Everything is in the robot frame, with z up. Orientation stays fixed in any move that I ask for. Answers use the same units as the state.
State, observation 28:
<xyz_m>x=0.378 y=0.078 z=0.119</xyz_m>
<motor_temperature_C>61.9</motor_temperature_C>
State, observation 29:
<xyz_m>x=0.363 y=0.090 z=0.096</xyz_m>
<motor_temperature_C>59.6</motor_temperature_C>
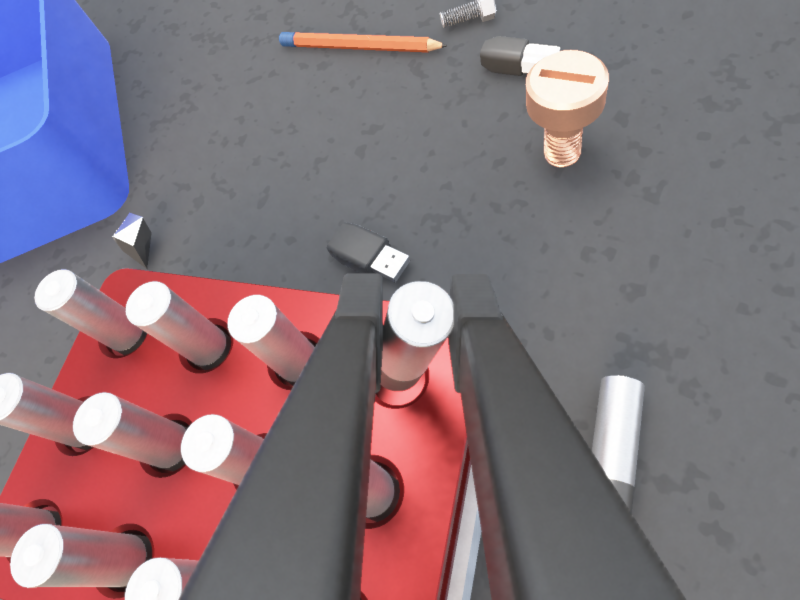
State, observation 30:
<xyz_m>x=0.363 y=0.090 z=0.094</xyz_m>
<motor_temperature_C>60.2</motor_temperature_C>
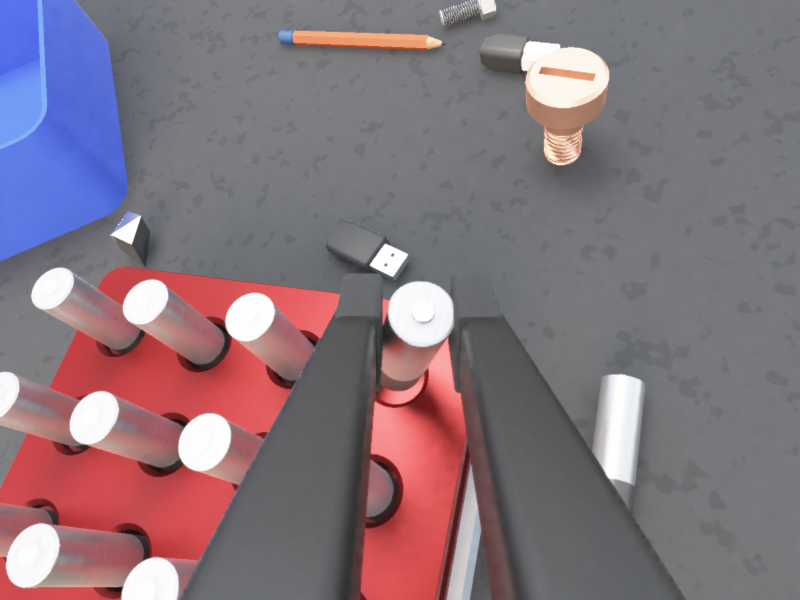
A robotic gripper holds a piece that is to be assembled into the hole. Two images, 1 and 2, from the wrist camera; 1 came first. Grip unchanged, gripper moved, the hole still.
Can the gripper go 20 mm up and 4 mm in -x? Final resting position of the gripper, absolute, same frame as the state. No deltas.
x=0.359 y=0.090 z=0.114
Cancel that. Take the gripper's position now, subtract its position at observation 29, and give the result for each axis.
x=0.000 y=0.000 z=-0.002
